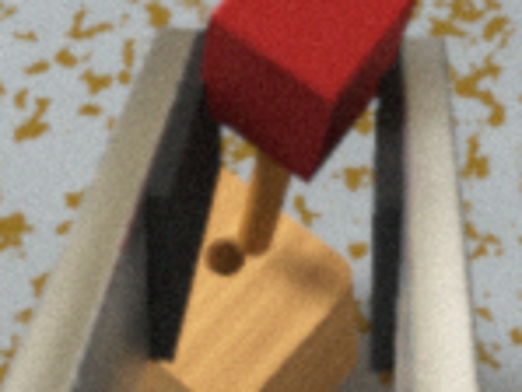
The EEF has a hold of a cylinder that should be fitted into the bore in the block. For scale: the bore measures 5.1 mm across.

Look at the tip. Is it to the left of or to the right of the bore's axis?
right
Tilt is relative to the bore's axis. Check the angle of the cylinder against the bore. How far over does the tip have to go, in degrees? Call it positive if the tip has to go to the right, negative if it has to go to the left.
+9°
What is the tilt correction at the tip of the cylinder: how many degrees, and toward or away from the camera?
10° toward the camera
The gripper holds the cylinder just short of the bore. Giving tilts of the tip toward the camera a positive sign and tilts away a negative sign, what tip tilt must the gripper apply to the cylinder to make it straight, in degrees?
+10°
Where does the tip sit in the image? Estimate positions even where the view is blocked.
[254, 239]
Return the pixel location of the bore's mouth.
[226, 257]
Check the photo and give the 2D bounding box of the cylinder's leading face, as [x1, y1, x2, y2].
[236, 222, 272, 256]
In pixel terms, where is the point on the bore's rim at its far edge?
[223, 240]
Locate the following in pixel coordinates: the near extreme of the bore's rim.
[230, 273]
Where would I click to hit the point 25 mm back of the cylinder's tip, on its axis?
[274, 162]
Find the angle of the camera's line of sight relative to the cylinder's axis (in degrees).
21°
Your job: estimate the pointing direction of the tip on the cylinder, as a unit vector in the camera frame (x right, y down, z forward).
[-0.14, 0.52, 0.84]
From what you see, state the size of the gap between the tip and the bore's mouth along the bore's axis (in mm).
4 mm
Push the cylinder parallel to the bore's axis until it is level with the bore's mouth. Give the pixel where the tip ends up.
[257, 255]
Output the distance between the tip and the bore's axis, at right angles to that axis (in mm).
4 mm
